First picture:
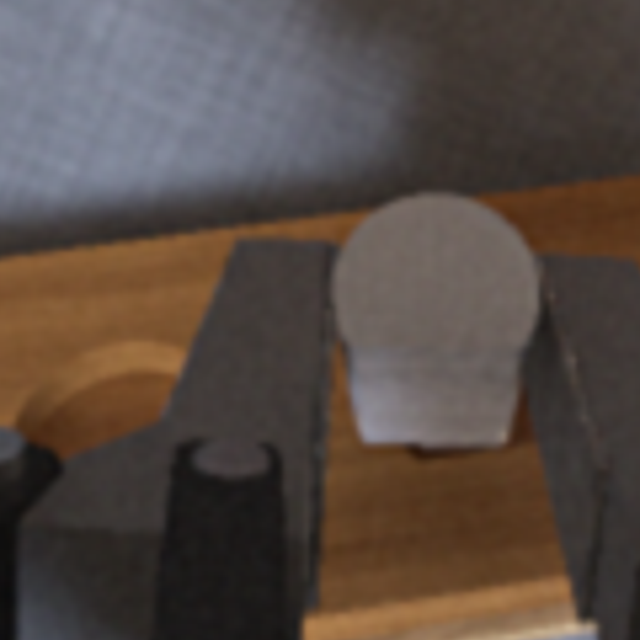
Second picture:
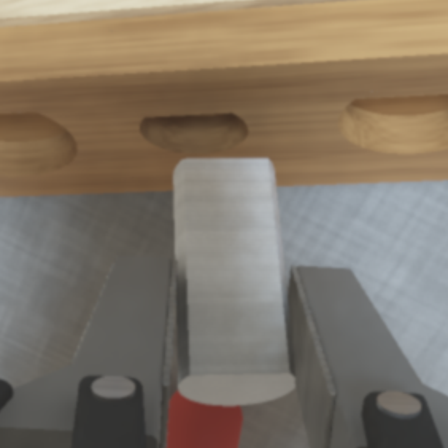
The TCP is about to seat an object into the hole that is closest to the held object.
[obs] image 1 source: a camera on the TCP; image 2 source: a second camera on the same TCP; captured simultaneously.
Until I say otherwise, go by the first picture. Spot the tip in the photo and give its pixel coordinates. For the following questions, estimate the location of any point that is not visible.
[433, 398]

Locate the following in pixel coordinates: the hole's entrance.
[474, 401]

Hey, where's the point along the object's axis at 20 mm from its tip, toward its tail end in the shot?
[434, 347]

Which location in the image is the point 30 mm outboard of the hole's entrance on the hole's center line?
[501, 277]

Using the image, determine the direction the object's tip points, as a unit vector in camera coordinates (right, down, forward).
[0.03, 0.43, 0.90]

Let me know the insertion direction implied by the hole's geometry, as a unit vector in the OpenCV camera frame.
[-0.03, 0.59, 0.81]

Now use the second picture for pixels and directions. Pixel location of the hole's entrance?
[193, 130]

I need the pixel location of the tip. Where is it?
[223, 175]

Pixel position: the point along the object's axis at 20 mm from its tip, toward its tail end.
[230, 279]

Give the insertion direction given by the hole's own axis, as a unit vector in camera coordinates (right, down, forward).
[0.03, -0.92, 0.40]

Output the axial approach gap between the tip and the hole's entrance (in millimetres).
11

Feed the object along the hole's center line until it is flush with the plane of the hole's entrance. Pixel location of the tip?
[225, 120]

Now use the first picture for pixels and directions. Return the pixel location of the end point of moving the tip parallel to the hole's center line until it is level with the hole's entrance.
[427, 436]

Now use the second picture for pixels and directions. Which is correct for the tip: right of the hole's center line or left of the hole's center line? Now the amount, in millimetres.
6 mm right

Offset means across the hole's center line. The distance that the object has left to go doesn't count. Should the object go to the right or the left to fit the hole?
It should go to the left.

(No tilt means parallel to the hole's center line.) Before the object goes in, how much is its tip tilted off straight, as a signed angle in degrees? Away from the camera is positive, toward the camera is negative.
+10°

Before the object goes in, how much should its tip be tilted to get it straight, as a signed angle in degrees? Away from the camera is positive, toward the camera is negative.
-10°

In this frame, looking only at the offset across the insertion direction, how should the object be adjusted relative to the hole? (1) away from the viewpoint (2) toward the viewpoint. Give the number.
1

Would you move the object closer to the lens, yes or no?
No

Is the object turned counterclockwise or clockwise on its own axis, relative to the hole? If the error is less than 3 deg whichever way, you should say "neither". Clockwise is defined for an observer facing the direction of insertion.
Clockwise

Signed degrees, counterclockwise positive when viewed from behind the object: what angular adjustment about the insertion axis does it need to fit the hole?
+12

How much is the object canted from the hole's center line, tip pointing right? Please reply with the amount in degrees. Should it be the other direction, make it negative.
-4
